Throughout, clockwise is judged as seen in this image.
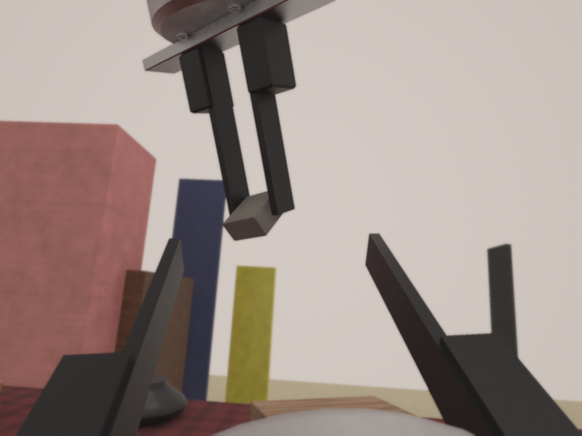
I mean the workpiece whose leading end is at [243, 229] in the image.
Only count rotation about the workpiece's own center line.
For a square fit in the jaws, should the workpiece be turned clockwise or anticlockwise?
Clockwise
